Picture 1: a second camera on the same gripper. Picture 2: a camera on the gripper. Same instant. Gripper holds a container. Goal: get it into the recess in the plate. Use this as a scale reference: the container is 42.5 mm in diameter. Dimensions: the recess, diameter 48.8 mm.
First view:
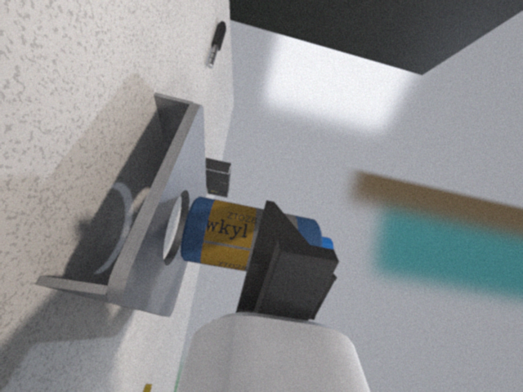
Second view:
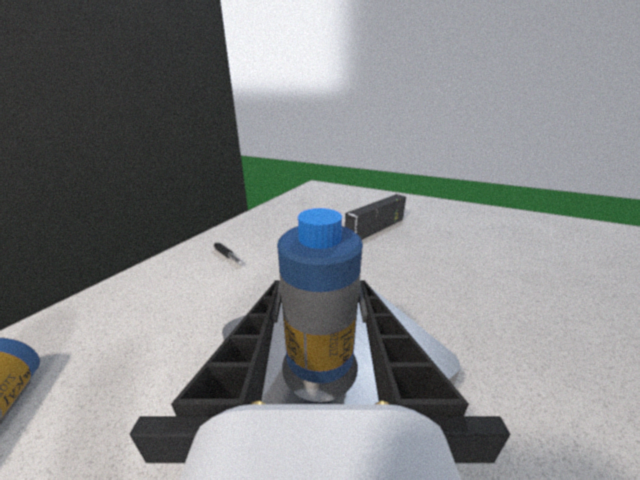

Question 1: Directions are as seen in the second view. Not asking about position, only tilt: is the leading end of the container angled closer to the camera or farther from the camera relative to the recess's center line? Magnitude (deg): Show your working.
Leading end at (319, 354)
50 mm back along its center line: (319, 291)
If it were straight, that would be at (319, 291)
The difference has a component of 0.0 px closer to the camera
At about 1.14 px/mm, that's 0.0 / 1.14 = 0.0 mm
Its back end leans asin(0.0 / 50) = 0° that way
Answer: 0°
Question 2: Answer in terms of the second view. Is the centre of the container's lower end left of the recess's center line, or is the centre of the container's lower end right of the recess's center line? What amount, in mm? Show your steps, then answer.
Leading end at (319, 354), recess at (320, 364)
Gap along the axis ≈ 7.2 mm
Pushed straight in, it lands at (319, 362)
Its miss has a component of 0.1 px left
Scale that way ≈ 1.55 px/mm
Offset = 0.1 / 1.55 = 0.1 mm
Answer: 0.1 mm left
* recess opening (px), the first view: (178, 226)
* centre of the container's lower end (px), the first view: (190, 227)
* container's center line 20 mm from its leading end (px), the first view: (220, 232)
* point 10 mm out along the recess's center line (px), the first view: (193, 229)
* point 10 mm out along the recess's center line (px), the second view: (320, 353)
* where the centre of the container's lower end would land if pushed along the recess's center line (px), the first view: (179, 225)
